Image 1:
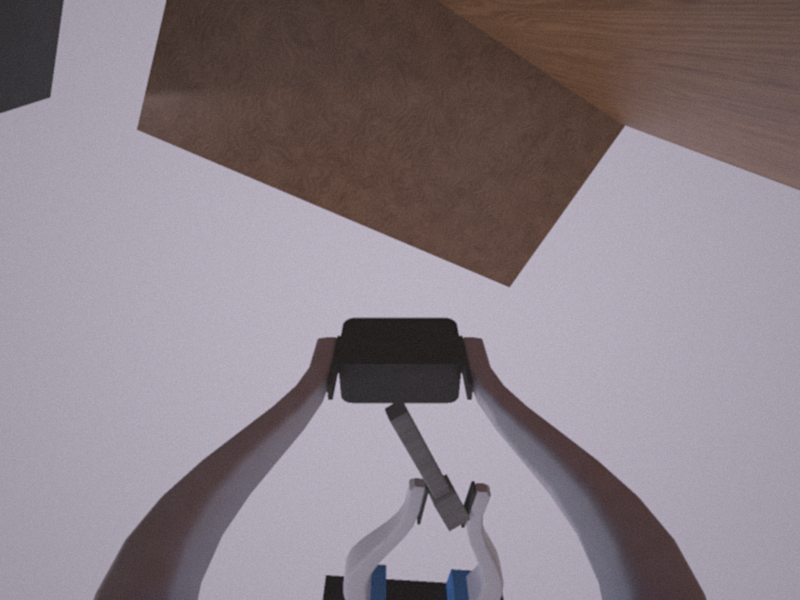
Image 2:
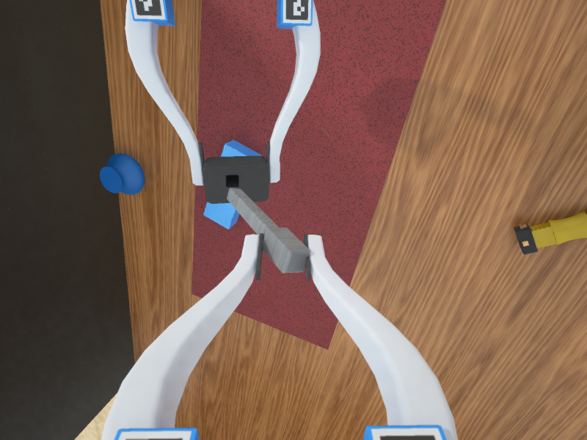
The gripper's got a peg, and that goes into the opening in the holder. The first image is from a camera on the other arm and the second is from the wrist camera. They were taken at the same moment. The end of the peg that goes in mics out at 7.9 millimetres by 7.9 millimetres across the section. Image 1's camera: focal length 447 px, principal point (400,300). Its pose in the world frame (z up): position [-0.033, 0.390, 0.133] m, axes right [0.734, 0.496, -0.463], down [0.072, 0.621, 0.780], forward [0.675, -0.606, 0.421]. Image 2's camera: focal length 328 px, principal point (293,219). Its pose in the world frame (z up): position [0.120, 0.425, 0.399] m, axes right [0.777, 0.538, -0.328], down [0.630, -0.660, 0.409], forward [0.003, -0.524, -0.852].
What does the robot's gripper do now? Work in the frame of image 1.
Tilt the peg's tail end 21° to the left, pivoting on its tip. Twist it 18° anticlockwise, as seen from its tail end. Shift the peg 1 mm to the left and 2 mm nearer to the camera. Then slide it straight in.
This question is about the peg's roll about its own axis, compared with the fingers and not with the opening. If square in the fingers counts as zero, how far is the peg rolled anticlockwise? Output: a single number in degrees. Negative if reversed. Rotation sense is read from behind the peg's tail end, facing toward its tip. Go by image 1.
-18
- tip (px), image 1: (395,410)
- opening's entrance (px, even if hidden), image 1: (392,383)
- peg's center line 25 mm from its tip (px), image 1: (418,450)
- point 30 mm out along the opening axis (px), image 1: (393,439)
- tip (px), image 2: (234,194)
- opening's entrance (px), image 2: (232,181)
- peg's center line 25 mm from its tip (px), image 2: (250,212)
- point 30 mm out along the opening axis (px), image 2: (231,202)
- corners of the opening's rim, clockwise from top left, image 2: (225,175), (238,174), (239,187), (226,187)
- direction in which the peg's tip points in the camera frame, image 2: [-0.50, -0.45, 0.74]
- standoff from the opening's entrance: 16 mm
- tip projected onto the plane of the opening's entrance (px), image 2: (234,183)
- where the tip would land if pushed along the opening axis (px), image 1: (395,379)
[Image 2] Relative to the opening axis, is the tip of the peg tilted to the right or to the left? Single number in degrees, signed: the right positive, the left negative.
-21
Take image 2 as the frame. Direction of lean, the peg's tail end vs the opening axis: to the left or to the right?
right
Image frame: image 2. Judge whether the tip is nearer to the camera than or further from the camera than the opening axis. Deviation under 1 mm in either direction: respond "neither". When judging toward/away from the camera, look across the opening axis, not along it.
further
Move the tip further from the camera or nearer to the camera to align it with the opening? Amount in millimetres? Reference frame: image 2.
2 mm nearer
